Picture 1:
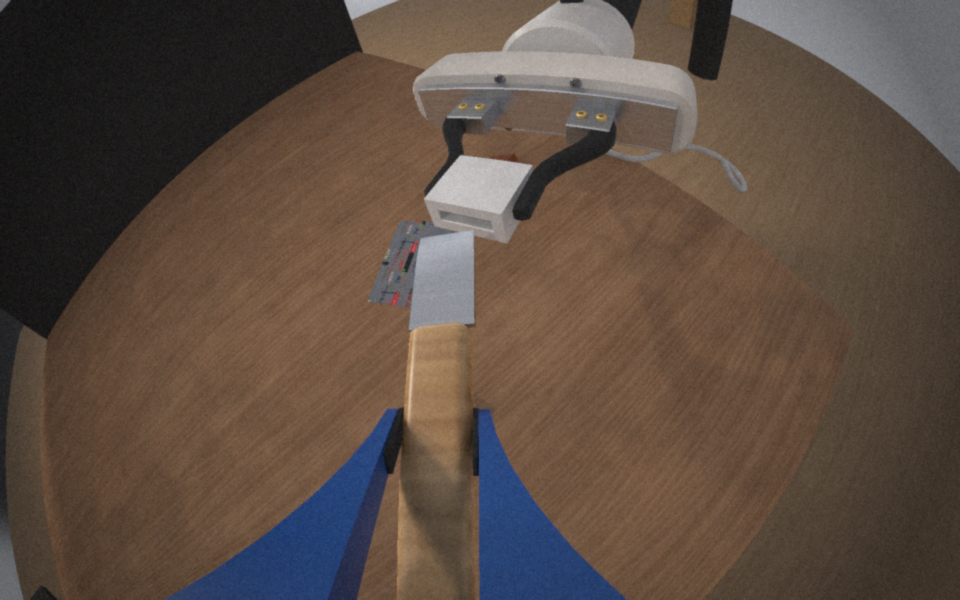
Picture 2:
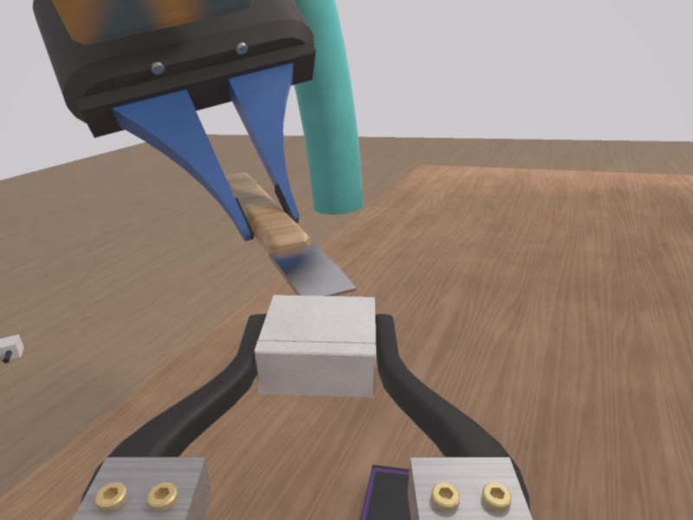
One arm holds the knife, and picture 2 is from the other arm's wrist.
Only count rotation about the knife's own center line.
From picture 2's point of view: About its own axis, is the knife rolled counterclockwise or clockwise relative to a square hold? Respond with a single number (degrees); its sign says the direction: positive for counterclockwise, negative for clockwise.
-10
